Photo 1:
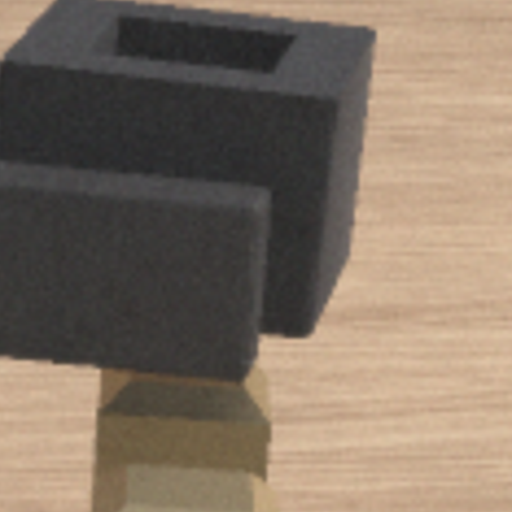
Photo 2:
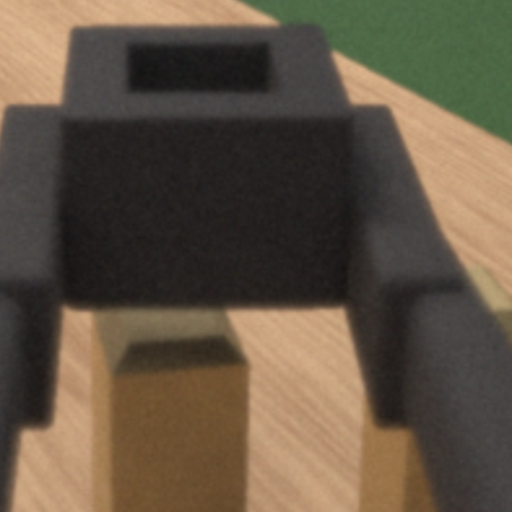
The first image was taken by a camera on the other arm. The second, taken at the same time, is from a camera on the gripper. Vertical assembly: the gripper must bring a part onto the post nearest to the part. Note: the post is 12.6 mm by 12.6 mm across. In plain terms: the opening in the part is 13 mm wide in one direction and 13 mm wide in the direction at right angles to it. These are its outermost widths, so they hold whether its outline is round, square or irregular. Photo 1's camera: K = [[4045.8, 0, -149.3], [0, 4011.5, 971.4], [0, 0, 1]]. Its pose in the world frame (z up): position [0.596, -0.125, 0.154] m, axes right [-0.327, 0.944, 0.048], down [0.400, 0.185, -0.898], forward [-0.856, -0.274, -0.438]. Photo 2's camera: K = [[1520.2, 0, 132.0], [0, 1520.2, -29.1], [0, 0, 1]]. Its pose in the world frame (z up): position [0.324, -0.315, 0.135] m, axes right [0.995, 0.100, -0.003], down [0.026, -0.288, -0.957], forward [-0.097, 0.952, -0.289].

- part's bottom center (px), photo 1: (170, 277)
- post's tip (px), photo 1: (186, 367)
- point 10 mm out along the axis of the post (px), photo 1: (198, 235)
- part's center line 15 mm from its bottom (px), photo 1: (191, 72)
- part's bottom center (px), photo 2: (200, 247)
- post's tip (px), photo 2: (167, 314)
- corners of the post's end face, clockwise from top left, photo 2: (114, 295), (203, 288), (223, 334), (128, 342)
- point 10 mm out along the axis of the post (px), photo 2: (167, 215)
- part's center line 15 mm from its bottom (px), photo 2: (201, 89)
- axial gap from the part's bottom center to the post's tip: 7 mm
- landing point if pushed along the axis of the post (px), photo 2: (199, 322)
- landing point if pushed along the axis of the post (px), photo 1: (162, 376)
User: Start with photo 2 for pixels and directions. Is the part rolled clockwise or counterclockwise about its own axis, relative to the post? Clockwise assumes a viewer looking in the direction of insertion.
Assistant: clockwise
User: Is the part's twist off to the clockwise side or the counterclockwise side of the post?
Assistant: clockwise
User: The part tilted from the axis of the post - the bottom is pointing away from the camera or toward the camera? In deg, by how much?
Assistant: toward, 1°
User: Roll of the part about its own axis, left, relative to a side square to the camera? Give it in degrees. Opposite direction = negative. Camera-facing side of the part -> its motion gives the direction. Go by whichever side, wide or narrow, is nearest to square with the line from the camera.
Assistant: -3
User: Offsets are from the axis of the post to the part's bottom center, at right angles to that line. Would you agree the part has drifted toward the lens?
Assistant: Yes
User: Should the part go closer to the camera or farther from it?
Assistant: Farther
